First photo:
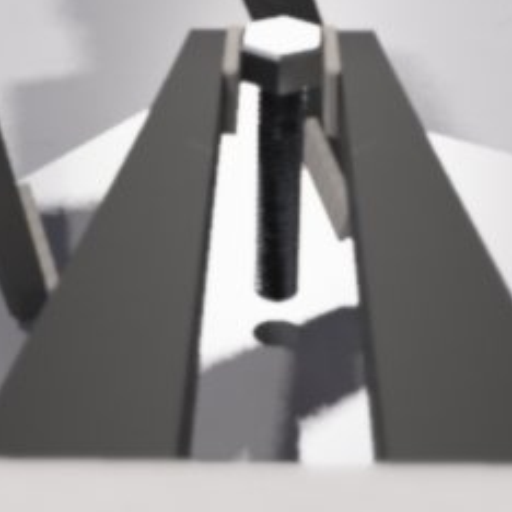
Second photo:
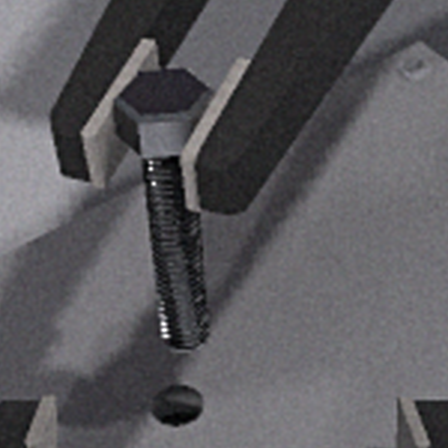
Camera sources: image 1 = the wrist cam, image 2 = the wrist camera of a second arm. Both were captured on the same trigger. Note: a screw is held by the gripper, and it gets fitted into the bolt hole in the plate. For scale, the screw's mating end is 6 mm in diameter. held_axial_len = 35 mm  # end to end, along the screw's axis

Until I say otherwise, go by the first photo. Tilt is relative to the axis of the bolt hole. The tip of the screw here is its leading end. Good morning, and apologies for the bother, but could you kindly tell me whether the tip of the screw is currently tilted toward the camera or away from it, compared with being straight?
Away
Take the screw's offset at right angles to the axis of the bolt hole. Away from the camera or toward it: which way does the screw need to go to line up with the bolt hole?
away
